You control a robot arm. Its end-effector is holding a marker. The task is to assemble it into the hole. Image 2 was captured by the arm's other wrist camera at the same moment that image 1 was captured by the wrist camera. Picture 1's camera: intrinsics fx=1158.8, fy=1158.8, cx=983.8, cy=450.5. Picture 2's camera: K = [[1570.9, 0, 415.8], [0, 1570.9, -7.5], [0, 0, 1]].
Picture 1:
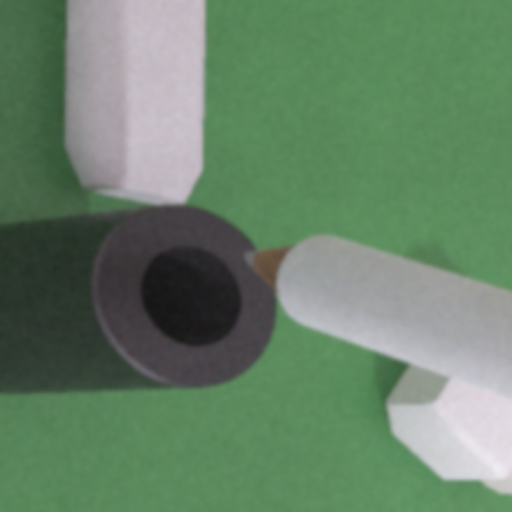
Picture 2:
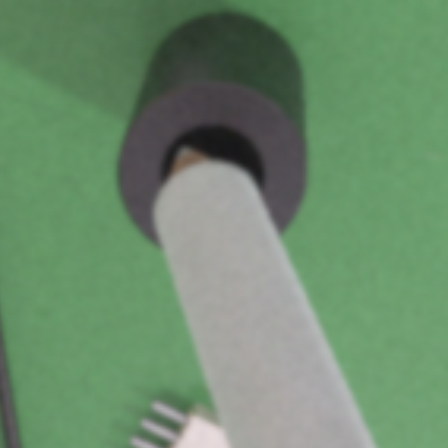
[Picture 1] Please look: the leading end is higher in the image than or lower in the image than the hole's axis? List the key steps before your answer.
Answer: Leading end at [248, 256], hole at [193, 296]
Gap along the axis ≈ 7.0 mm
Pushed straight in, it lands at [213, 259]
Its miss has a component of 35.0 px toward the top of the picture
Scale that way ≈ 7.52 px/mm
Offset = 35.0 / 7.52 = 4.7 mm
So: Higher
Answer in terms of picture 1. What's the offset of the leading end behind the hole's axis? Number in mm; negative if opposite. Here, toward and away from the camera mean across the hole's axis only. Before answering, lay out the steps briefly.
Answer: Picture 1: leading end at [248, 256], hole at [193, 296]
Picture 2: leading end at [184, 152], hole at [212, 174]
Let g be the gap along the axis, d the offset away from picture 1's camera, and s the offset downward in picture 1
s ≈ -4.7 mm
In picture 1 it looks 7.1 mm out along the axis: 0.56 g + 0.83 d + 0.02 s = 7.1
In picture 2 it looks -2.2 mm out along the axis: 0.32 g - 0.93 d + 0.19 s = -2.2
Solving: g = 7.1 mm, d = 3.9 mm
So: 3.9
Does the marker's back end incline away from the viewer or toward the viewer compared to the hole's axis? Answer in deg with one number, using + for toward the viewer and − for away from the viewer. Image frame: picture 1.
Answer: 4
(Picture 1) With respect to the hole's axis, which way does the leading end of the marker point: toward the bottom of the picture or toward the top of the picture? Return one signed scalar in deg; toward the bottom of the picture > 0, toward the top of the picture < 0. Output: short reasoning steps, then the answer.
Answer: Leading end at [248, 256]
30 mm back along its center line: [403, 308]
If it were straight, that would be at [413, 241]
The difference has a component of 66.6 px toward the bottom of the picture
At about 8.12 px/mm, that's 66.6 / 8.12 = 8.2 mm
Its back end leans asin(8.2 / 30) = 16° that way, so its leading end points toward the top of the picture
So: -16
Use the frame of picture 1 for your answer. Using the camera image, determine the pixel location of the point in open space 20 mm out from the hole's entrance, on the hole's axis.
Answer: [297, 288]
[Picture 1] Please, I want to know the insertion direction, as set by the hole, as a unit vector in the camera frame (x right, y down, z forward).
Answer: [-0.93, 0.00, 0.37]
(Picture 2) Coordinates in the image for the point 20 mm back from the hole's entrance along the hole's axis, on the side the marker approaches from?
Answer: [204, 227]
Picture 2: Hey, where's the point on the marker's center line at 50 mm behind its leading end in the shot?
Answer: [274, 382]
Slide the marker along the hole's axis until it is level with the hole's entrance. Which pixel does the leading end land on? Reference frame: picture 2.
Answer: [188, 136]
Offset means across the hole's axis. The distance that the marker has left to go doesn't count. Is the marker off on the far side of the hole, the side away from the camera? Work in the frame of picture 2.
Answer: No
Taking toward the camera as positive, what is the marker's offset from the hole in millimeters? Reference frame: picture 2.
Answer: 4.6 mm
